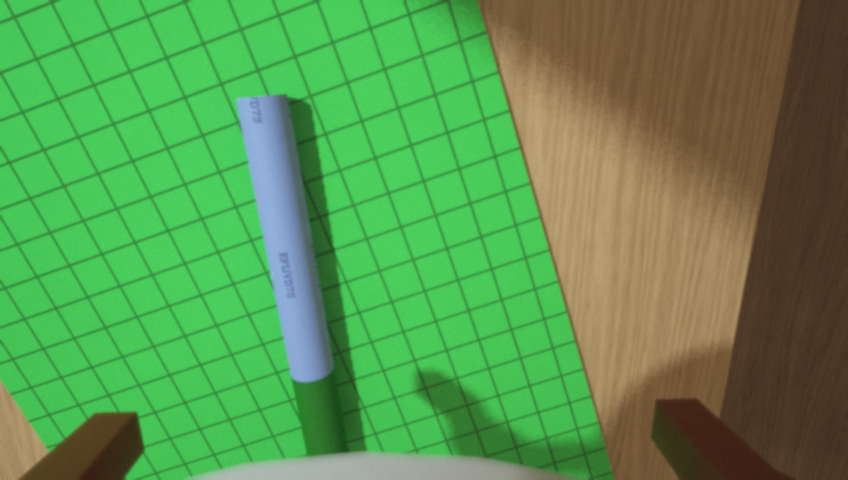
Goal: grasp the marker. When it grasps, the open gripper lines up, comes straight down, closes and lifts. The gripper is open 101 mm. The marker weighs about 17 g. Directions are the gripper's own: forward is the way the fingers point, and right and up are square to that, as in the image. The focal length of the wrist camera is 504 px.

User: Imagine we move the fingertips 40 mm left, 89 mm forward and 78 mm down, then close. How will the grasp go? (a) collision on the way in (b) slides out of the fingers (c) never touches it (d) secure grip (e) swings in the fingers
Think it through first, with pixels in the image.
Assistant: Open fingertips: (187, 454) and (435, 448)
Their height above the table: 4 mm
Way in: clear.
The fingers overlap it by 13 mm from their tips.
Width at the pads: 15 mm
Once gripped, the pads press on it head-on.
Weight: about 17 g
Center of mass: (299, 297), 69 mm horizontally from the middle of where it's gripped
The pads can hold that.
Answer: d

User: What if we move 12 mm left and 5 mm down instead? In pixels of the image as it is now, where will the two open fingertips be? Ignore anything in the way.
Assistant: (83, 454) and (590, 441)

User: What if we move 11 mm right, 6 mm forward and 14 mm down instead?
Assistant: (216, 470) and (680, 457)

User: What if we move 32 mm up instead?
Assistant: (111, 278) and (673, 268)
